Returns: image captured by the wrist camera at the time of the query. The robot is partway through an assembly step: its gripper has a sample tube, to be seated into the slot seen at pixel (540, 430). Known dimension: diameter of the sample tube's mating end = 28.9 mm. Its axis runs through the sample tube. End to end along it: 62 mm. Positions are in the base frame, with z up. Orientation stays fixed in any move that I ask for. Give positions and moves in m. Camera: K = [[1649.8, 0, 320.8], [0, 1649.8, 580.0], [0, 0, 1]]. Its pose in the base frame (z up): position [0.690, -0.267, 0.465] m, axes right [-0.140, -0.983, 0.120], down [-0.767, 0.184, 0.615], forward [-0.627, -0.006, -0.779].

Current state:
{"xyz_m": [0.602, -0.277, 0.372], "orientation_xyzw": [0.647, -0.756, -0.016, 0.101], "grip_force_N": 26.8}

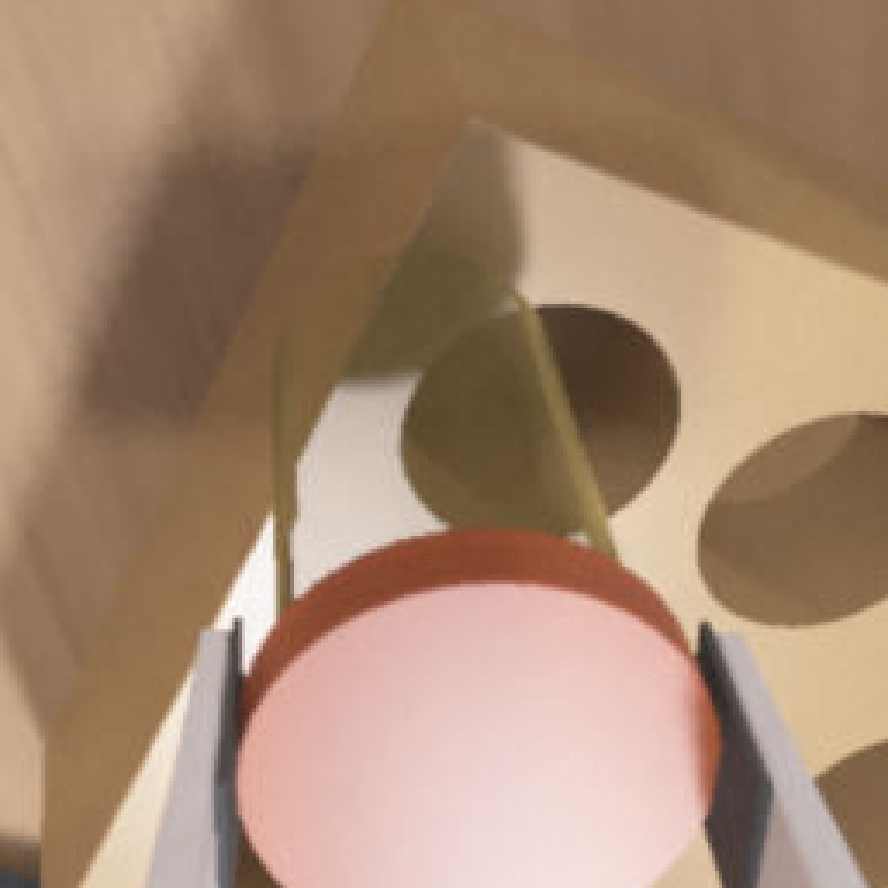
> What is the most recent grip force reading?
26.8 N
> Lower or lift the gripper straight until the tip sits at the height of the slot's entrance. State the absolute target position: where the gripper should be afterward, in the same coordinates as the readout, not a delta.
[0.602, -0.277, 0.364]
